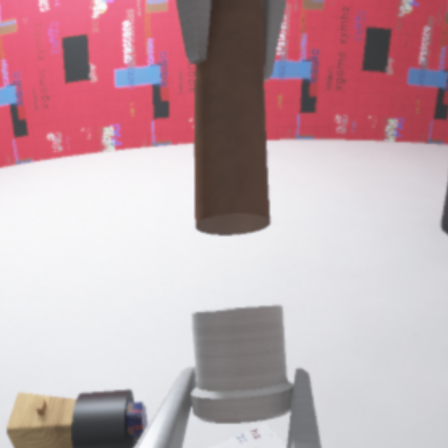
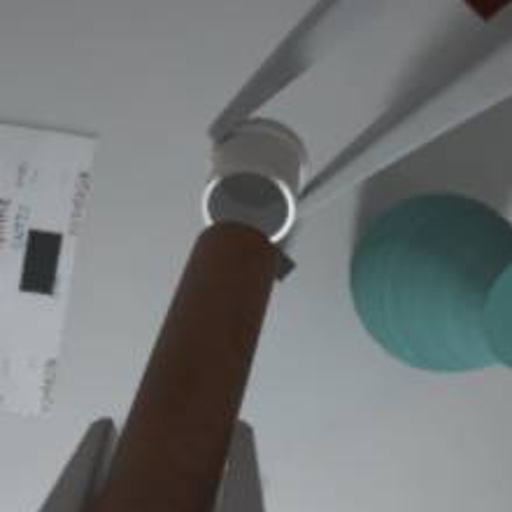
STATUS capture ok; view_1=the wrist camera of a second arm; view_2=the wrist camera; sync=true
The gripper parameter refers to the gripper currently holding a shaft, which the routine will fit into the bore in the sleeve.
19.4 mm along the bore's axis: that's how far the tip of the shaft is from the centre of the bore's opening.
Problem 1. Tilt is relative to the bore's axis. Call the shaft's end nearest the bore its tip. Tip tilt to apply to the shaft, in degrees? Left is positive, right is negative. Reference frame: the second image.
+3.8°
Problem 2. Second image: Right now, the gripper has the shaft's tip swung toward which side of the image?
Right
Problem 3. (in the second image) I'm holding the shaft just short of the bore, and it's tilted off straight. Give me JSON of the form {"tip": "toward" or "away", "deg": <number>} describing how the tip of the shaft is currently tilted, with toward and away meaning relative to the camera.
{"tip": "toward", "deg": 6.4}
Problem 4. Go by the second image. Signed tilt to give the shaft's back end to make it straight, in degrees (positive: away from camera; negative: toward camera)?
-6.4°
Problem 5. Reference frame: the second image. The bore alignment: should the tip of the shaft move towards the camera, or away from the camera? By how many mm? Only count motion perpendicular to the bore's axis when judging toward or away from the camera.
Towards, 0.1 mm
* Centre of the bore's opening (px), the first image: (236,307)
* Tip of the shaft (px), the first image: (232,225)
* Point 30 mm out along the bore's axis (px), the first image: (230,182)
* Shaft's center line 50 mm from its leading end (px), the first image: (229,50)
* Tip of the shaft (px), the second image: (236,256)
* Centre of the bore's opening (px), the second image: (247,208)
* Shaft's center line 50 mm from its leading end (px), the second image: (172,453)
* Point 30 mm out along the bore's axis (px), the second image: (229,286)
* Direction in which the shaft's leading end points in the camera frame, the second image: [0.17, -0.78, 0.60]
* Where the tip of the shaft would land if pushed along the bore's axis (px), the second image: (247,208)
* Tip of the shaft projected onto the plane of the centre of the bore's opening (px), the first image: (237,307)
